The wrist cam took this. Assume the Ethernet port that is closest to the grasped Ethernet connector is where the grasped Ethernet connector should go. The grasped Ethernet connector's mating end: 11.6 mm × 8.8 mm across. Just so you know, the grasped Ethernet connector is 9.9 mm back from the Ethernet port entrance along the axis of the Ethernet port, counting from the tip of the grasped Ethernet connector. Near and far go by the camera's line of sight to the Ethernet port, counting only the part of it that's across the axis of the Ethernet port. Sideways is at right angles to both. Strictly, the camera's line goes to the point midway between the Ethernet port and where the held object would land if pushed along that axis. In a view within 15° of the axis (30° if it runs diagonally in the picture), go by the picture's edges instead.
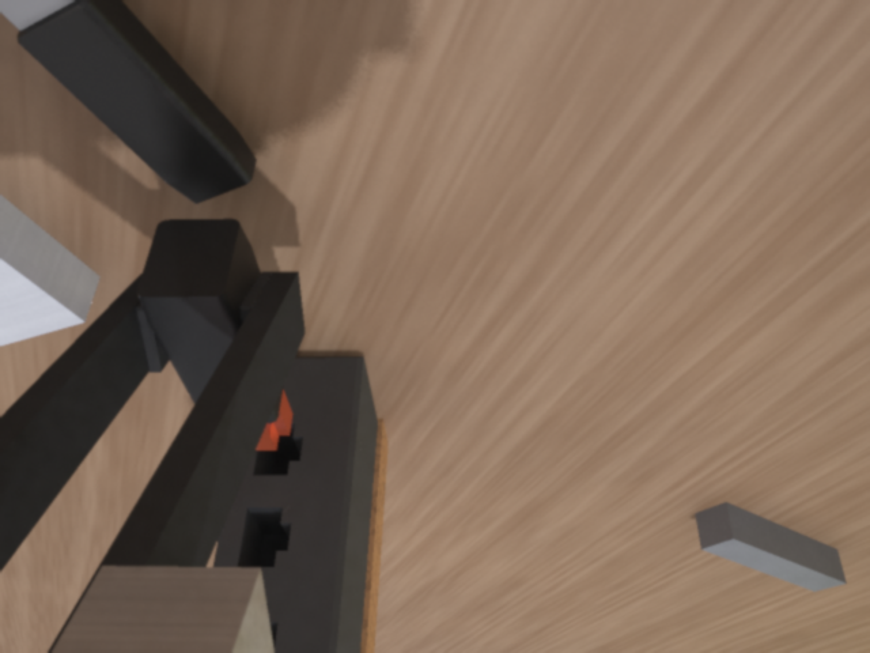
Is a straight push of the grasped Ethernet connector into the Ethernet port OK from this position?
Yes. It's lined up and straight, so guide it straight in.
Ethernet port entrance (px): [274, 448]
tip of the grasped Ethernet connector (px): [264, 425]
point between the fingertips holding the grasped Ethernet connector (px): [225, 302]
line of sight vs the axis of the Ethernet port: 30°
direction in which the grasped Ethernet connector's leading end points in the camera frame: [0.05, 0.59, 0.81]
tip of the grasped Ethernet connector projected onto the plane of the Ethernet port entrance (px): [274, 447]
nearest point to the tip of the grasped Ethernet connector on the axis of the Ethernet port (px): [264, 426]
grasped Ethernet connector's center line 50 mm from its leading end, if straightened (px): [194, 268]
